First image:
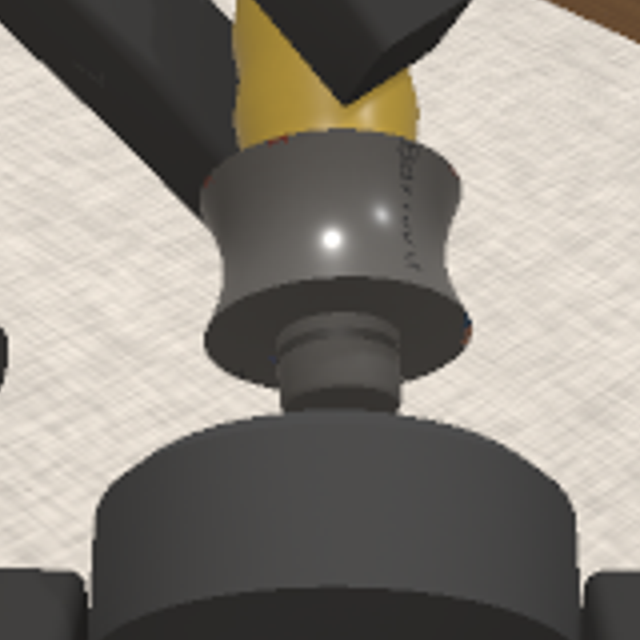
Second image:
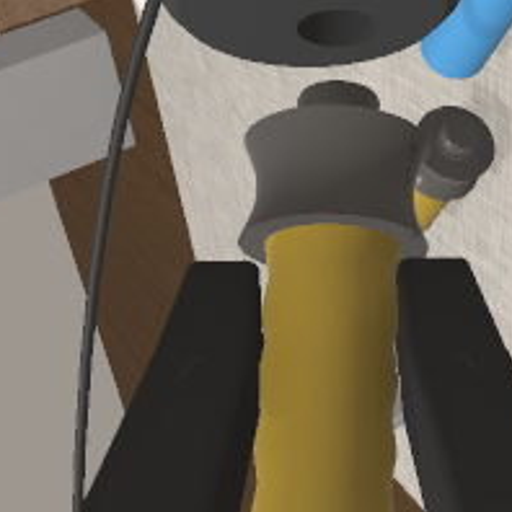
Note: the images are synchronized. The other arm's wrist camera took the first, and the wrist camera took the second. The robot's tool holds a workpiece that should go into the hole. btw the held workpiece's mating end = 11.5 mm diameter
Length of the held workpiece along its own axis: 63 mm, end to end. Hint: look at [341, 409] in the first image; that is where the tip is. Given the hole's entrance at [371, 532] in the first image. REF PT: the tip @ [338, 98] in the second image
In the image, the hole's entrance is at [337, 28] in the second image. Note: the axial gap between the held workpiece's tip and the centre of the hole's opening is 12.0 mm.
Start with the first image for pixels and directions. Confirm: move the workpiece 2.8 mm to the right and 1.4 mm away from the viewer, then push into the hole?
No. Tilt the workpiece's rear end 3° to the right and 5° away from the viewer, pivoting on its tip. Then make that move, and push it straight in.
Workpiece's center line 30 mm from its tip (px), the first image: [327, 129]
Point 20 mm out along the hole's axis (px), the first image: [370, 342]
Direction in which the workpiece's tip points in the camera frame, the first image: [0.05, 0.96, -0.29]
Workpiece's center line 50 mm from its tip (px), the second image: [325, 454]
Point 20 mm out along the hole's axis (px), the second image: [340, 160]
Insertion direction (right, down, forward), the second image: [-0.01, -0.98, 0.20]
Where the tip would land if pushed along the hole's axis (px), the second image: [337, 19]
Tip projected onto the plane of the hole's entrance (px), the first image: [341, 526]

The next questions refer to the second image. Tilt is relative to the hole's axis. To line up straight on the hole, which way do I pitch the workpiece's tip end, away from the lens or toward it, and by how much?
Toward the lens, 4°

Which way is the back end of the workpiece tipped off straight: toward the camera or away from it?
The back end is tipped toward the camera.
